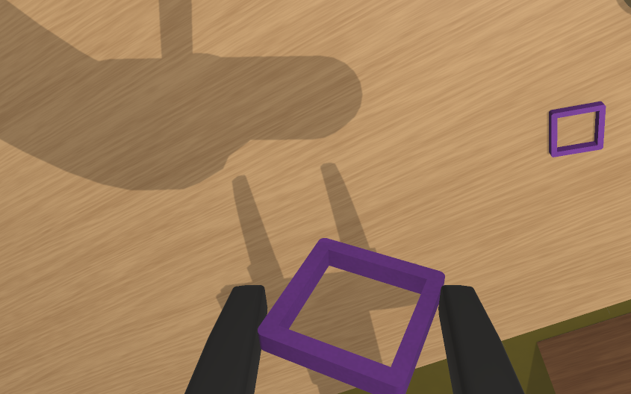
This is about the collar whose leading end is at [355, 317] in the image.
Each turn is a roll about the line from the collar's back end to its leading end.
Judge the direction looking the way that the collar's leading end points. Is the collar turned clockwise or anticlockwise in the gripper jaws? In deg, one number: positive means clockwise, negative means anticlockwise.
23
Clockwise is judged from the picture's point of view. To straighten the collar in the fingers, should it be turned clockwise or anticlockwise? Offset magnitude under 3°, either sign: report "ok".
anticlockwise
